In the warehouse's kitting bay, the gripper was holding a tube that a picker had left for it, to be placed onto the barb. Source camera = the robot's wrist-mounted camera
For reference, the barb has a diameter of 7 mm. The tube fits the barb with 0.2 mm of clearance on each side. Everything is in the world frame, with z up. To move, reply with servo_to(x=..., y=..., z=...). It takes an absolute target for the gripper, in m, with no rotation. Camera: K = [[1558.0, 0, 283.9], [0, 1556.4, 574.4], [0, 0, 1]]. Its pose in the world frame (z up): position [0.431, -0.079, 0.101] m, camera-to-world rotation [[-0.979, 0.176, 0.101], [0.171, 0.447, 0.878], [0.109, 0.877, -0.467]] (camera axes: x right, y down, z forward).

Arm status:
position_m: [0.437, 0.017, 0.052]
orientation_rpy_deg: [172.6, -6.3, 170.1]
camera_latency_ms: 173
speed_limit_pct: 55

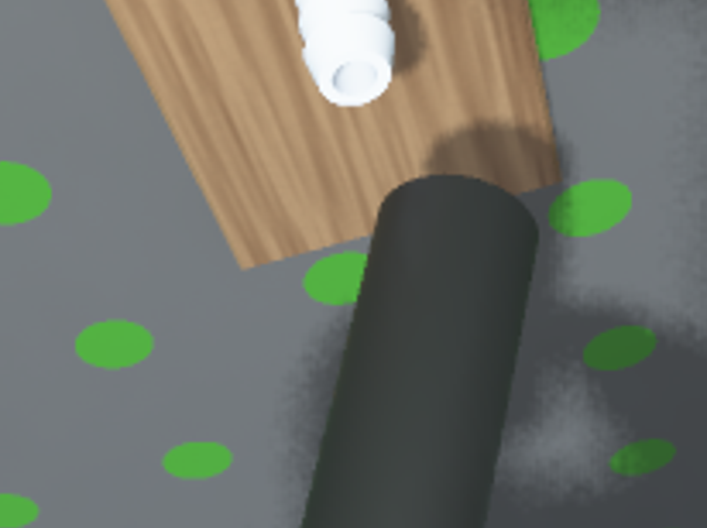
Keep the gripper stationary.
servo_to(x=0.437, y=0.017, z=0.052)
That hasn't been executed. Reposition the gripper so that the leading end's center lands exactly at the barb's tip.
servo_to(x=0.443, y=0.006, z=0.045)
